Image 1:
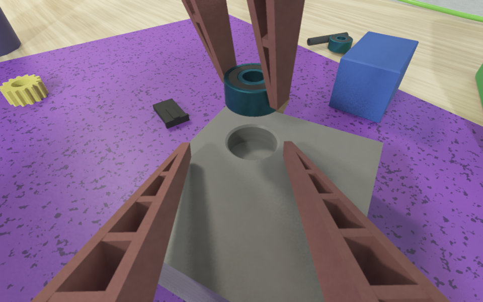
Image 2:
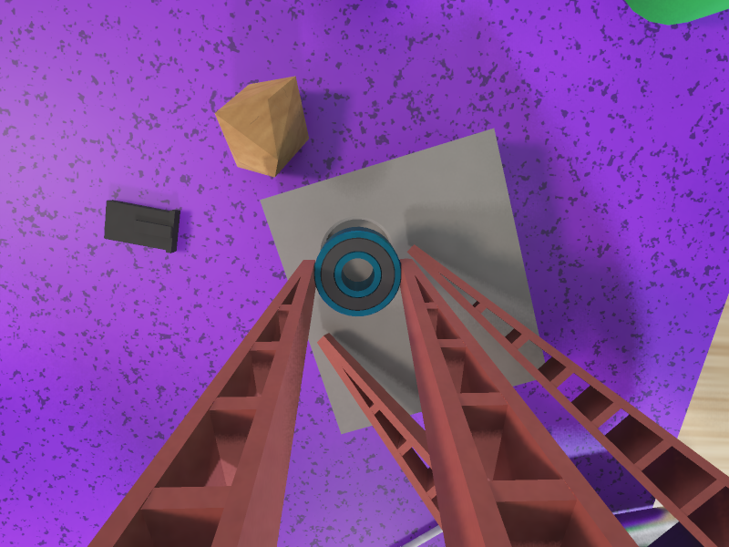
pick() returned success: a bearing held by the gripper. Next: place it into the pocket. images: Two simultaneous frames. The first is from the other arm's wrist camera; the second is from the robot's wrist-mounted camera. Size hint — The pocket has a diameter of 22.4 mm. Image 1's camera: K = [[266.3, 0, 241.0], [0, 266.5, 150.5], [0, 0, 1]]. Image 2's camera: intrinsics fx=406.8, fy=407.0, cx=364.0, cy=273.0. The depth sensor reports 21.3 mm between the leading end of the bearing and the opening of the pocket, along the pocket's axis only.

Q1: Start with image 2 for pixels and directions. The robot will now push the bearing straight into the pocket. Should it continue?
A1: Yes. It's lined up and straight, so slide it straight in.
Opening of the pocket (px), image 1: (252, 140)
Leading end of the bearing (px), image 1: (253, 99)
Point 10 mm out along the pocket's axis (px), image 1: (252, 122)
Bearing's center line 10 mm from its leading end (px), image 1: (253, 76)
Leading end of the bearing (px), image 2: (357, 266)
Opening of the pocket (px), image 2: (357, 253)
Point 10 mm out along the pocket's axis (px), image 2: (357, 259)
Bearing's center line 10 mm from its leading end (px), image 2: (357, 274)
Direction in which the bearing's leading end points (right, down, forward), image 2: [-0.02, -0.21, 0.98]
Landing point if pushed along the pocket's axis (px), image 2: (357, 254)
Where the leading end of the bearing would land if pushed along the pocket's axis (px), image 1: (252, 141)
